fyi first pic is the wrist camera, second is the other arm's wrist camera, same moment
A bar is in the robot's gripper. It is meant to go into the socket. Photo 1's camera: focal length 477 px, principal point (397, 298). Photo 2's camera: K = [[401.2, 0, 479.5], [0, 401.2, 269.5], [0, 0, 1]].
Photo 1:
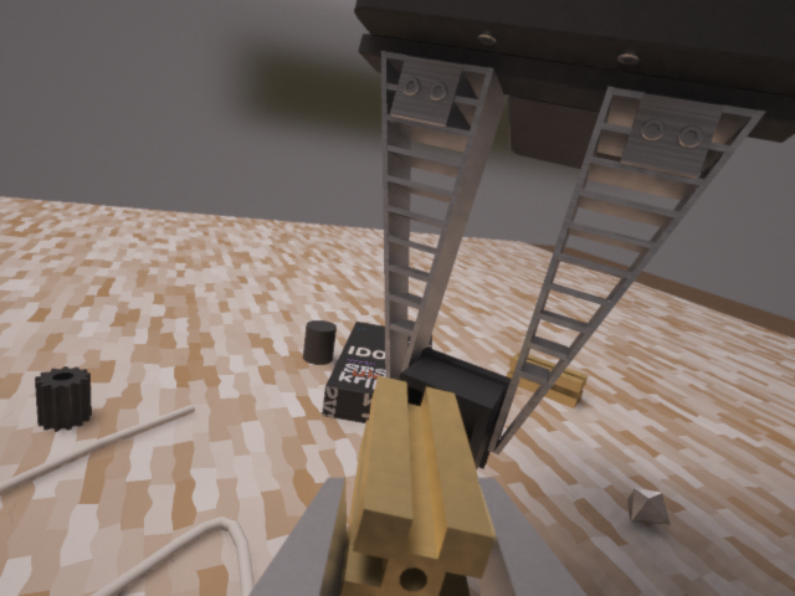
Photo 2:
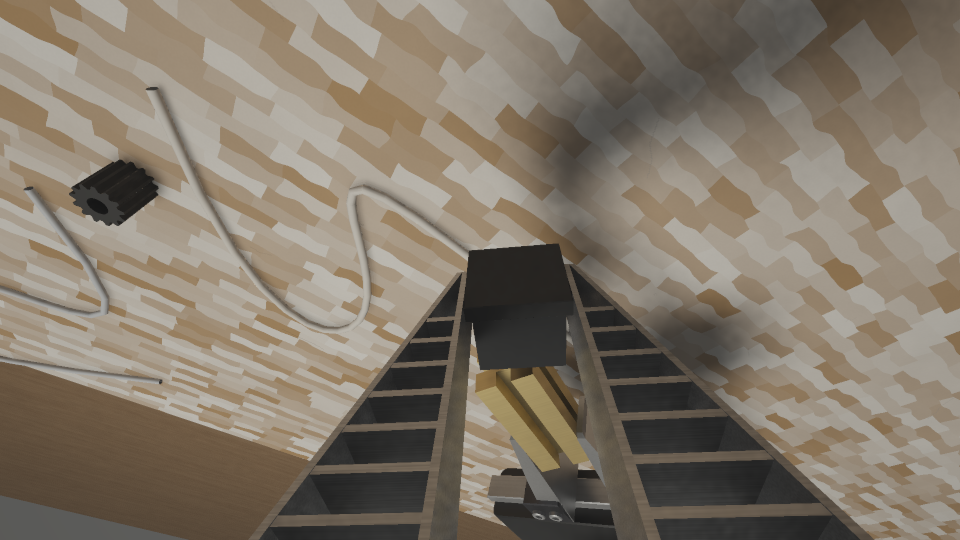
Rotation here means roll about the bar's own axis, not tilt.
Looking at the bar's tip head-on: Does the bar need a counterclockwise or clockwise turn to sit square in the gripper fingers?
Clockwise
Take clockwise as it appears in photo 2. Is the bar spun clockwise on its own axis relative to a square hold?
No
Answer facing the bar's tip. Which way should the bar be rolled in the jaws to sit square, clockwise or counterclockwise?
Clockwise
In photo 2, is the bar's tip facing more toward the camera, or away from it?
Toward
